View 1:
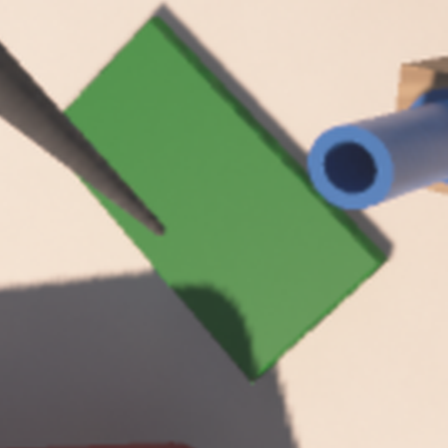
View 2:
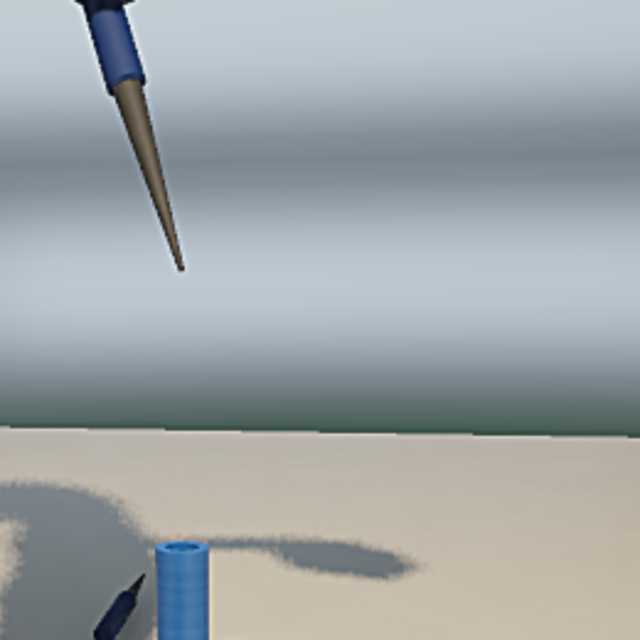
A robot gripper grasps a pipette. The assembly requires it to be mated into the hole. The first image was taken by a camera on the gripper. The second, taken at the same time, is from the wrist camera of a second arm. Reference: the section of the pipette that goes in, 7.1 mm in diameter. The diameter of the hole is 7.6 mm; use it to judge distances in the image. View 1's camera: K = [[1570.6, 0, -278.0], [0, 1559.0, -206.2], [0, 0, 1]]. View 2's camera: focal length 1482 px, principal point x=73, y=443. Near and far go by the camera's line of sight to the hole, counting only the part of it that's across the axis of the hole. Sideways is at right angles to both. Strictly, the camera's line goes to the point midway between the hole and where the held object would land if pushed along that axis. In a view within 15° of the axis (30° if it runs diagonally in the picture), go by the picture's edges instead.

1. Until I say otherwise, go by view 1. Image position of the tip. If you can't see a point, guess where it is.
x=160, y=230
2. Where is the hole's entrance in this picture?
x=349, y=167
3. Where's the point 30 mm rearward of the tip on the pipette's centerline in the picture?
x=27, y=107
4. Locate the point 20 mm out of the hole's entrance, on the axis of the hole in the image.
x=297, y=183
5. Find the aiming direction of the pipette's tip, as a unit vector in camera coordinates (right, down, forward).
[0.61, 0.58, 0.55]
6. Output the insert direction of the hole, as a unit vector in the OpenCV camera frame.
[0.65, 0.07, 0.75]
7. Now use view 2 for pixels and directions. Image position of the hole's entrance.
x=182, y=546
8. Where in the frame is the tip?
x=181, y=270
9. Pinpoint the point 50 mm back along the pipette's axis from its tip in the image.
x=124, y=79
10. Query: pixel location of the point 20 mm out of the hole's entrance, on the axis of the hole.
x=181, y=459
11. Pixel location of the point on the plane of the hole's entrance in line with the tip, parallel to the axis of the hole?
x=184, y=547
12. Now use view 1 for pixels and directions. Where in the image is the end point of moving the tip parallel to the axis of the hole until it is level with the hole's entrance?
x=351, y=171
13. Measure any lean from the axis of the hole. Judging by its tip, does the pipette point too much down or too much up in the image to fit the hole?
down
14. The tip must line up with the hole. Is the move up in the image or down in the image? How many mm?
up, 0.6 mm
